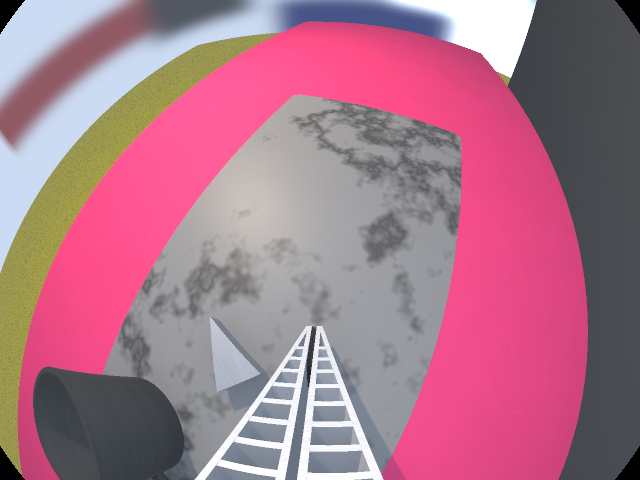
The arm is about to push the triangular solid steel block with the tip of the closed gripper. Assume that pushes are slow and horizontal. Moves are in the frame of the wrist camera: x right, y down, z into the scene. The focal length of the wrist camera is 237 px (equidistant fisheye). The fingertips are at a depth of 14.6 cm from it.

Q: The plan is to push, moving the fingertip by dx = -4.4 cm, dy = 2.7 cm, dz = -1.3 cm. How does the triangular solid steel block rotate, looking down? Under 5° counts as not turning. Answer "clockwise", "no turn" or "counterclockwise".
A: clockwise
